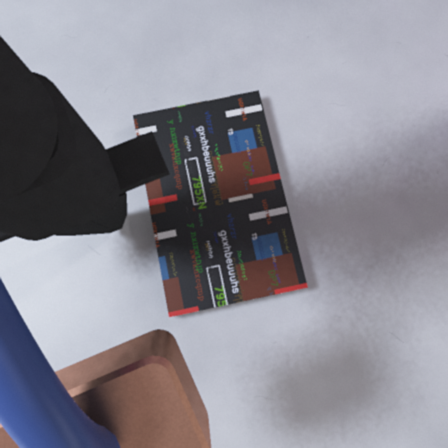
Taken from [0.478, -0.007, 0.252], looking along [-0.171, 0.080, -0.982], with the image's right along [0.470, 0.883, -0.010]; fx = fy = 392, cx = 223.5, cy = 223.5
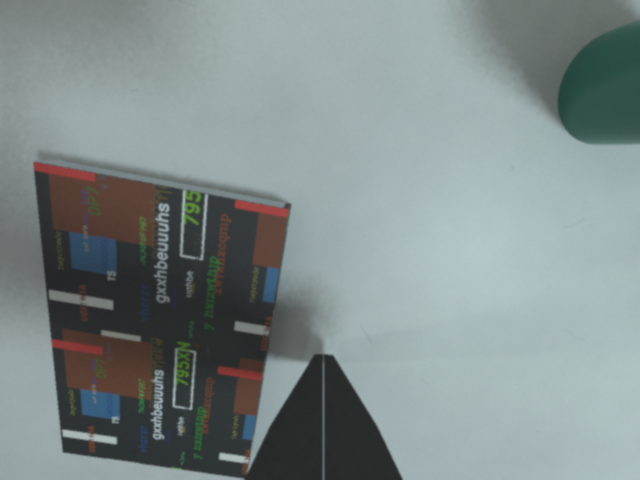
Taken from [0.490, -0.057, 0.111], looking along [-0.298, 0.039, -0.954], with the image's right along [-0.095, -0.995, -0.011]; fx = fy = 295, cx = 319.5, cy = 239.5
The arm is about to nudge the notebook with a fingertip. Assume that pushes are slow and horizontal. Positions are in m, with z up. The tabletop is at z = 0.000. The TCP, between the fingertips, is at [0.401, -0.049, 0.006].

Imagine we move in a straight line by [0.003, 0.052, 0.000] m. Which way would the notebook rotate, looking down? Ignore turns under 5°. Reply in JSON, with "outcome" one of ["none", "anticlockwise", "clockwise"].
{"outcome": "clockwise"}

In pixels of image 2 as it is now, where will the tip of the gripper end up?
[205, 366]

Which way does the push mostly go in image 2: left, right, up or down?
left

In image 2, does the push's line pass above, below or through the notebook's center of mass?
Below it

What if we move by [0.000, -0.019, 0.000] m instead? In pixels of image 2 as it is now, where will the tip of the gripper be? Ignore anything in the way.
[367, 360]
